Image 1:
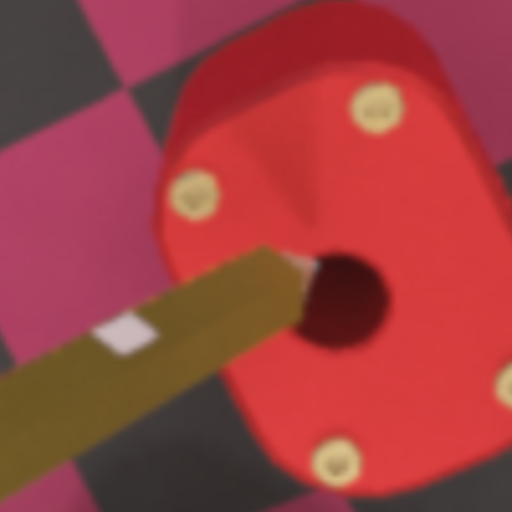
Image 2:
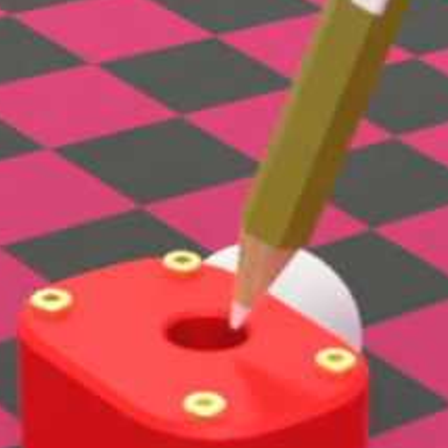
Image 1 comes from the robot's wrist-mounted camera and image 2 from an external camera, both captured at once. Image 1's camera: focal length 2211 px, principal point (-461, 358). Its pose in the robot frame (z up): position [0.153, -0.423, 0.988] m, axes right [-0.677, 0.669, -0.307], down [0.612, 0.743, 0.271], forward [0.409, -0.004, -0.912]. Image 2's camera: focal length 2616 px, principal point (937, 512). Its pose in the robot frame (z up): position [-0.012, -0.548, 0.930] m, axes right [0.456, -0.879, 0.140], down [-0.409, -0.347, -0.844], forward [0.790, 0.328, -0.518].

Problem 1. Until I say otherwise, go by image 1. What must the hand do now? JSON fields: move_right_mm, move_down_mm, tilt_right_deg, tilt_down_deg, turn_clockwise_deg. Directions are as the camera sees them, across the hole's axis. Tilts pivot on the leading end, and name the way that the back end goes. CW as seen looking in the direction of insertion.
{"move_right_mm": 2.5, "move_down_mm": 4.1, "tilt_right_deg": 19, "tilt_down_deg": 0, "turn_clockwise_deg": 0}
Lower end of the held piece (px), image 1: (310, 263)
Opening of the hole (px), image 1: (335, 303)
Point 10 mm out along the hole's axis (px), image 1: (337, 333)
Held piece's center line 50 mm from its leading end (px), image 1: (63, 401)
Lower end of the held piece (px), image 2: (234, 325)
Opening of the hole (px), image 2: (207, 330)
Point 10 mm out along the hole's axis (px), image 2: (206, 246)
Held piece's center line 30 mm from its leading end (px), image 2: (336, 78)
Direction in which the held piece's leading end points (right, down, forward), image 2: [-0.45, 0.81, 0.38]
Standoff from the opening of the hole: 2.7 mm
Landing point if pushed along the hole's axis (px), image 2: (234, 348)
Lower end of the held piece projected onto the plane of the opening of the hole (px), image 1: (309, 255)
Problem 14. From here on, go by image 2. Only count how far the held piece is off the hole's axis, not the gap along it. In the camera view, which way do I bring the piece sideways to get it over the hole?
To the left
